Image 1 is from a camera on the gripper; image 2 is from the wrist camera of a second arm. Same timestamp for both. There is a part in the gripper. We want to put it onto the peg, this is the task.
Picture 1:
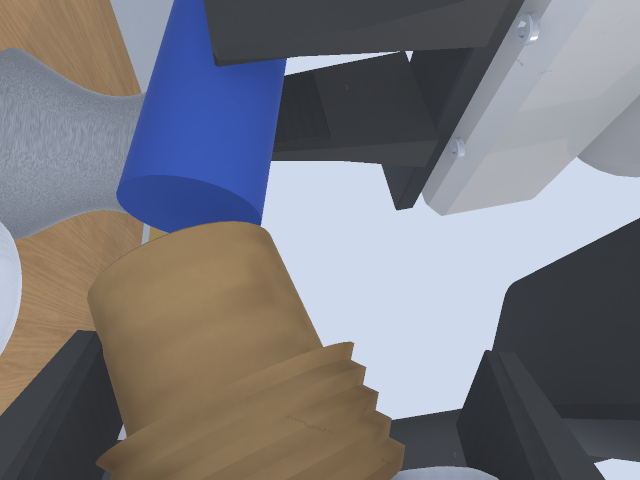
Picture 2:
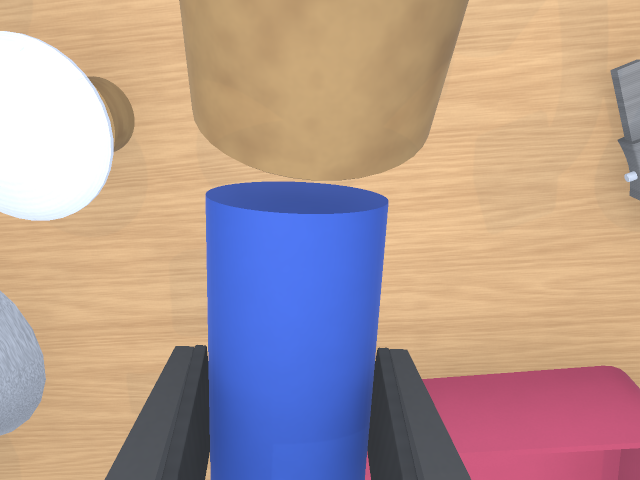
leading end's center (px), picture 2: (313, 108)
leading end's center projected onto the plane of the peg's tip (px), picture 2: (309, 197)
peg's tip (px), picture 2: (298, 194)
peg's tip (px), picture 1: (190, 212)
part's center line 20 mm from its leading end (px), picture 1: (233, 395)
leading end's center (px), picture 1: (186, 272)
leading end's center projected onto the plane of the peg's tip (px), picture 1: (199, 209)
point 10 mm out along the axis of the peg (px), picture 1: (178, 268)
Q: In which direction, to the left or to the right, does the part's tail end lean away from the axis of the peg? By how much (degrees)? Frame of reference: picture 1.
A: 29° right
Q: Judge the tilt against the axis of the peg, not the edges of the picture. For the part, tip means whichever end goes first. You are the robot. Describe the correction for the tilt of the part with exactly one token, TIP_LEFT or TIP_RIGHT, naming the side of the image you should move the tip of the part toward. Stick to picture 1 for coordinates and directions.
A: TIP_RIGHT
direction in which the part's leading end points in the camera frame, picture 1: [-0.43, -0.83, 0.35]
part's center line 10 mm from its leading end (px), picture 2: (320, 24)
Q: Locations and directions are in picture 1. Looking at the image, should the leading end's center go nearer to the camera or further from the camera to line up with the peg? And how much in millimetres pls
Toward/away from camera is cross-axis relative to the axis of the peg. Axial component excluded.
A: 1.8 mm further
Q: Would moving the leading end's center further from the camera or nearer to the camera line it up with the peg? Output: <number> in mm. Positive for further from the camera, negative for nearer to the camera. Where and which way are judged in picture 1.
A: 1.8
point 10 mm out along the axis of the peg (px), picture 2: (300, 116)
